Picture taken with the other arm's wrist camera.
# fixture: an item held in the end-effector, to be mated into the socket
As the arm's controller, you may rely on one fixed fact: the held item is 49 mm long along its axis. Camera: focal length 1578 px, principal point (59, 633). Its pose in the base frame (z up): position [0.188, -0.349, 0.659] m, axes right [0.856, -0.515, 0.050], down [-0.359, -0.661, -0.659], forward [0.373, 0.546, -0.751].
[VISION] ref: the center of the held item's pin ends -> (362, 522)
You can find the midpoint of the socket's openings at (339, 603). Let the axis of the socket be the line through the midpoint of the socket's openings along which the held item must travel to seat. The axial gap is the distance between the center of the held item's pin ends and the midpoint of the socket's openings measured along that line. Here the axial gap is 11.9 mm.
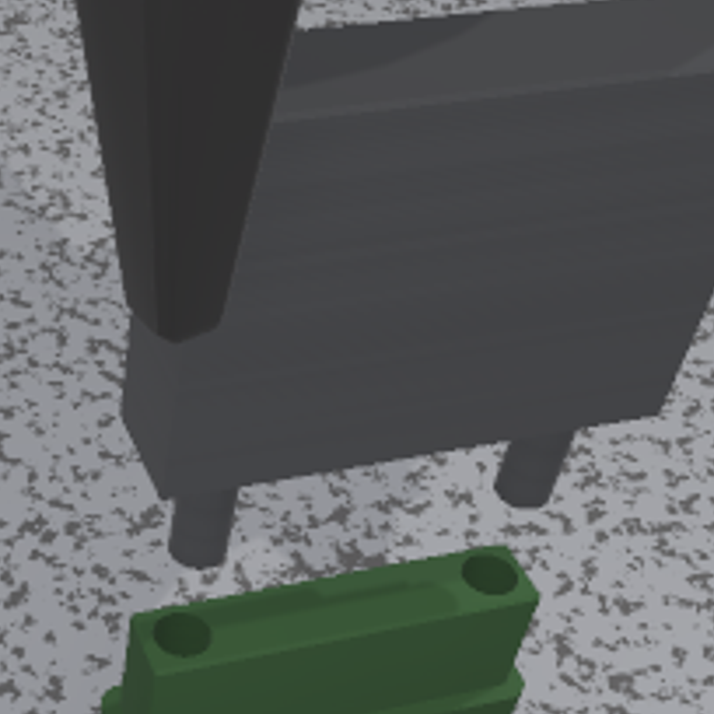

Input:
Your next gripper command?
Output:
It's lined up and straight, so push it straight in.
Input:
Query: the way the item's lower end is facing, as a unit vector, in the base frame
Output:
[0.00, 0.01, -1.00]
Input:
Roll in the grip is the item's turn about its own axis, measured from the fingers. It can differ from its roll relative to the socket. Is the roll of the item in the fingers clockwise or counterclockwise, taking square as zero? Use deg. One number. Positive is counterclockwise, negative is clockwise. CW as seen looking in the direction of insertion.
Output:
-17
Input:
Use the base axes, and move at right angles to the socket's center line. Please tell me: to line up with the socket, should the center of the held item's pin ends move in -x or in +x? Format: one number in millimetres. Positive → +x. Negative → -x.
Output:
0.0
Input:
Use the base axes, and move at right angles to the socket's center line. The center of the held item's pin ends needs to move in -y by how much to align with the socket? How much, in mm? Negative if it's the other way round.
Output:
-0.1
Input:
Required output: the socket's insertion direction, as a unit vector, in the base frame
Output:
[0.00, 0.00, -1.00]
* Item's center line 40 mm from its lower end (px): (464, 161)
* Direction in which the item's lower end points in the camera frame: [-0.06, 0.66, 0.75]
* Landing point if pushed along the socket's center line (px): (340, 604)
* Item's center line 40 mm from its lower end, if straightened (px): (461, 159)
